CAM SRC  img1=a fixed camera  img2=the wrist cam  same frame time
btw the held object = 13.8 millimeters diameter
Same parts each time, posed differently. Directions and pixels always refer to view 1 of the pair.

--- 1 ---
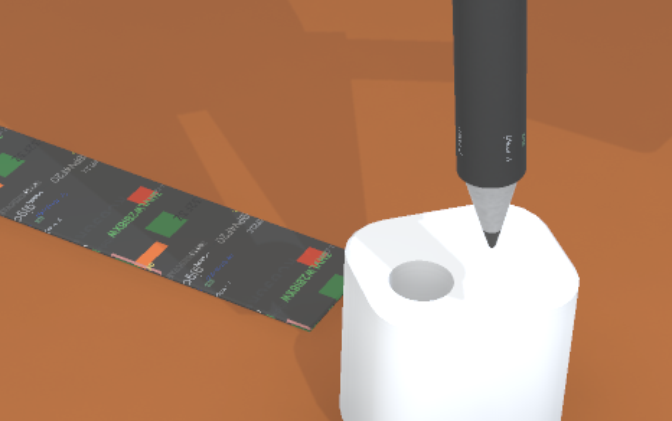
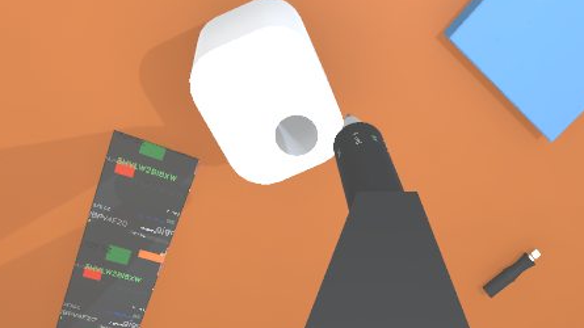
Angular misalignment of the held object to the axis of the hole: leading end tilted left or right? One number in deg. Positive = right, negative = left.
5

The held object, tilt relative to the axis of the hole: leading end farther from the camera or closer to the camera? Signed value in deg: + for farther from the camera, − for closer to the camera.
0

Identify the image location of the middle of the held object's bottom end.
(492, 245)

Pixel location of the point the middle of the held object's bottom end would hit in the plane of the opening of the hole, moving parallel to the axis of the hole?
(484, 326)

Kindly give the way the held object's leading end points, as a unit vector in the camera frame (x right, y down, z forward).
[0.03, 0.77, 0.63]

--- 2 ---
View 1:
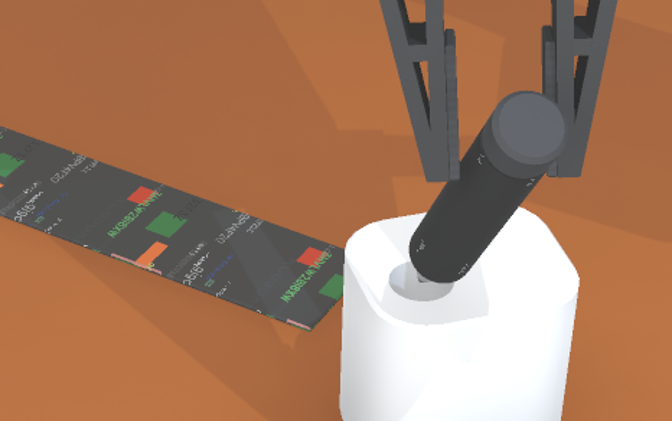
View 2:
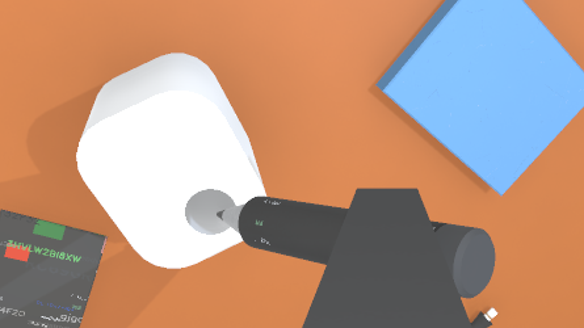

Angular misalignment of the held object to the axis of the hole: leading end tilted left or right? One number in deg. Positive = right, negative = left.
-11

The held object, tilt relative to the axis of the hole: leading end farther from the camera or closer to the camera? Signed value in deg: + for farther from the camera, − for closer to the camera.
33

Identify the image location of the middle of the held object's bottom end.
(421, 279)

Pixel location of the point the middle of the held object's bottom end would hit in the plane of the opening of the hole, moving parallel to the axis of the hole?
(420, 286)

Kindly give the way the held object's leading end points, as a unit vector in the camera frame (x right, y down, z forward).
[-0.22, 0.28, 0.93]

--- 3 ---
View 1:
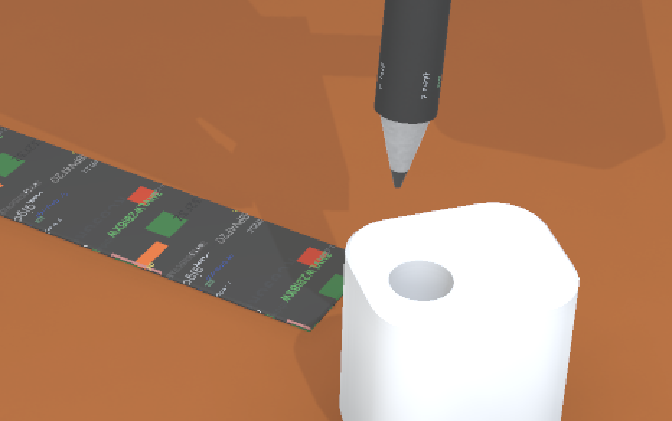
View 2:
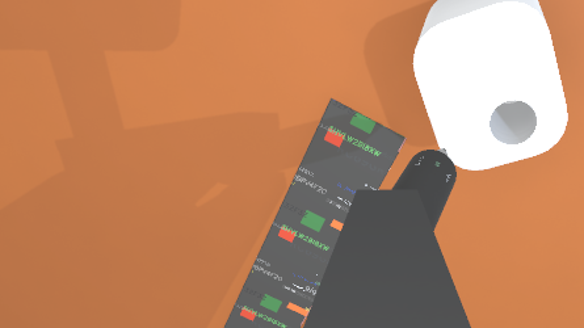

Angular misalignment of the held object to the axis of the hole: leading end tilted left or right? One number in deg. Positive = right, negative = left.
-3

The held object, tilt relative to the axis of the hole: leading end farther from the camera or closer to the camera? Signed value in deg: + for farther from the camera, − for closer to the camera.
-7

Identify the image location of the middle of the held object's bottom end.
(397, 187)

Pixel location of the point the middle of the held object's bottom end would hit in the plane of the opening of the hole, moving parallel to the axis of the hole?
(395, 223)

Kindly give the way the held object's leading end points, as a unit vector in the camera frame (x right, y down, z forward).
[-0.11, 0.84, 0.53]

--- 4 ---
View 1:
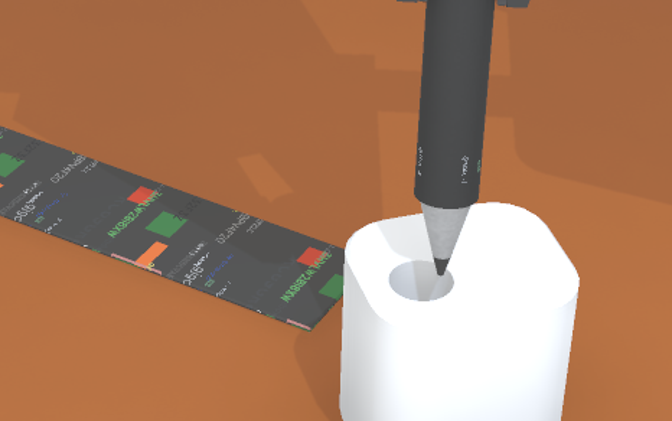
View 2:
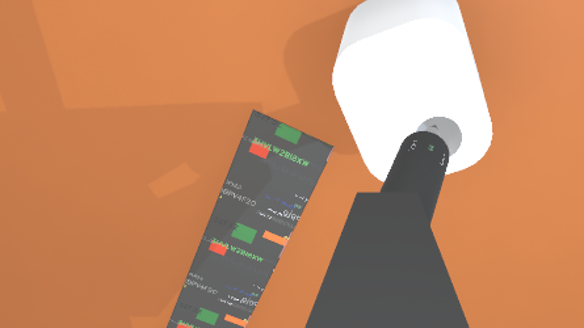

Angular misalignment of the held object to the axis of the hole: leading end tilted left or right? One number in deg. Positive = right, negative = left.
0

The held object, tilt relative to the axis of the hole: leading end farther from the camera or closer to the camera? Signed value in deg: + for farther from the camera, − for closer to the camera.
-10

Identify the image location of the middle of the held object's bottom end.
(440, 274)

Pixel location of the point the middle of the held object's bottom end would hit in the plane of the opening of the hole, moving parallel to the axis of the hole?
(440, 277)

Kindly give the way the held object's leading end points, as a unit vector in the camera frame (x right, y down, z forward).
[-0.06, 0.87, 0.49]

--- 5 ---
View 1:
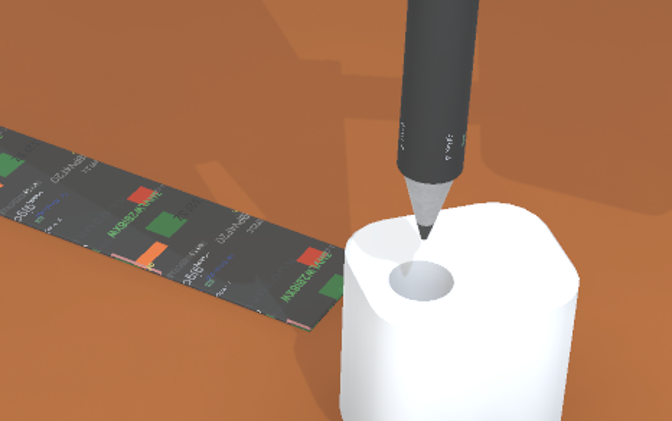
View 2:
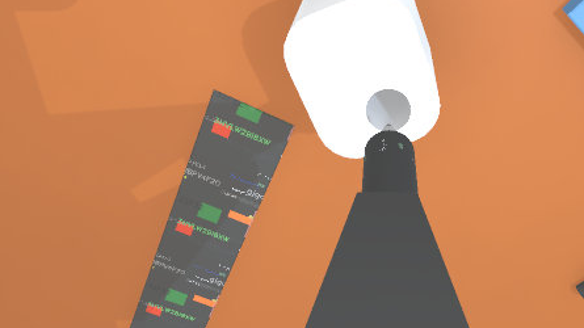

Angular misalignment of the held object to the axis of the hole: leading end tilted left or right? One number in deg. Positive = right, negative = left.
-1

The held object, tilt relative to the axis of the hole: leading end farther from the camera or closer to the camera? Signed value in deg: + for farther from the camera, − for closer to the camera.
0

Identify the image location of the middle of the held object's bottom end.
(424, 238)

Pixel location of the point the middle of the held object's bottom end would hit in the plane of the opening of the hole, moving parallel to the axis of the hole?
(421, 280)

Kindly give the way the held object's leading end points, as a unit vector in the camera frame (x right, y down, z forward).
[-0.07, 0.76, 0.64]

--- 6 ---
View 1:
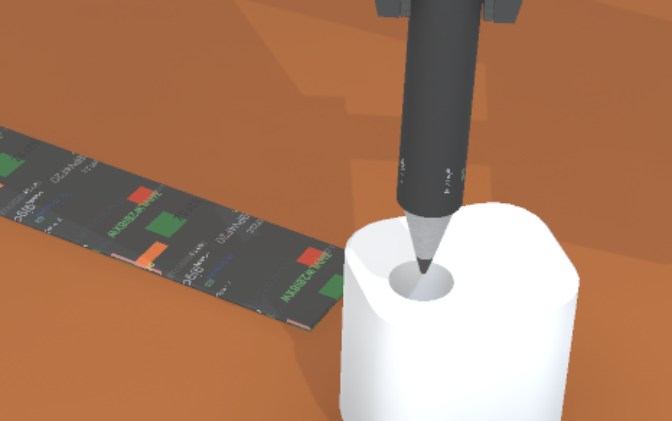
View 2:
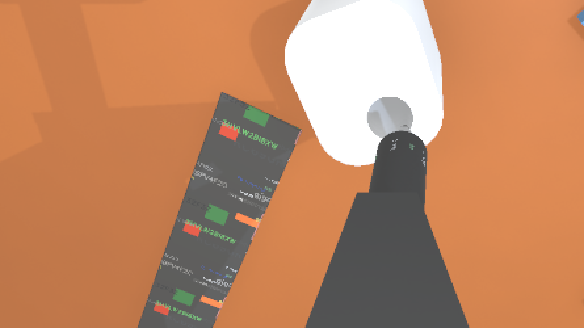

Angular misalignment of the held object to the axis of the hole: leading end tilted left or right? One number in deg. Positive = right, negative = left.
-1

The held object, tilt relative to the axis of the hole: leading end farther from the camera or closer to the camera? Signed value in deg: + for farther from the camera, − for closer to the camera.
-1

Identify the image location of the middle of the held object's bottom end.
(423, 271)

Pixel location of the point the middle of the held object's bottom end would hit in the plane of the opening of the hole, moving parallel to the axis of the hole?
(421, 294)

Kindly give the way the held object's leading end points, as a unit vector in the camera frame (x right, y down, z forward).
[-0.07, 0.77, 0.63]
